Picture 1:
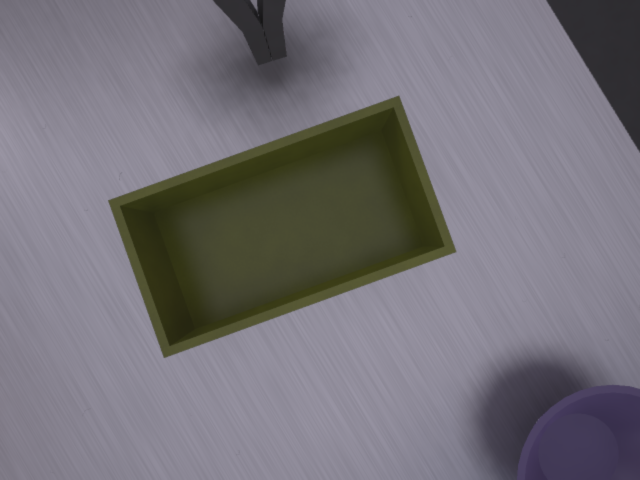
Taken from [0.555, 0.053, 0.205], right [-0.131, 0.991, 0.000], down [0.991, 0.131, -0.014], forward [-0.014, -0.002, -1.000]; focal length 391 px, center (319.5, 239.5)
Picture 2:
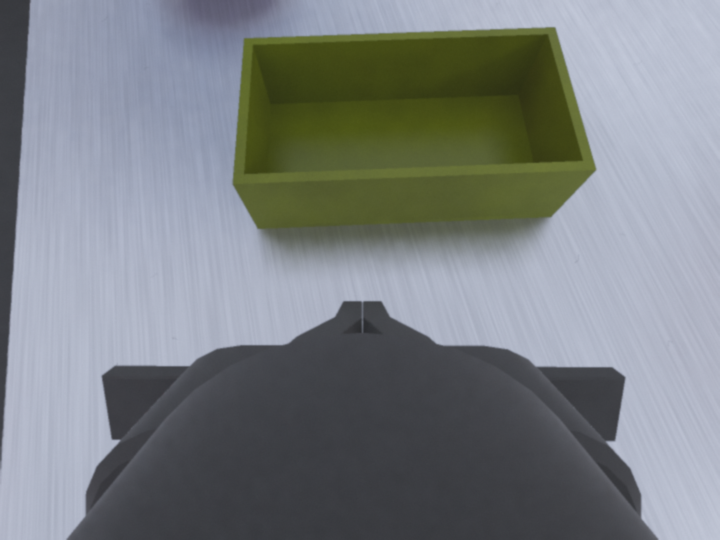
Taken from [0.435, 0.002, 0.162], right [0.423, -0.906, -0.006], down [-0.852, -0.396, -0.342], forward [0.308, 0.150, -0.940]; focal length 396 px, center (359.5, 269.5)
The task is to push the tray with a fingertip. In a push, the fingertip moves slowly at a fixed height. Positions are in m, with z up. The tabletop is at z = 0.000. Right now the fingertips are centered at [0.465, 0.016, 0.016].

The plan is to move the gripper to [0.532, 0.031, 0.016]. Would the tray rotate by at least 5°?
No

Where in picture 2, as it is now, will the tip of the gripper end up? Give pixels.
[396, 168]
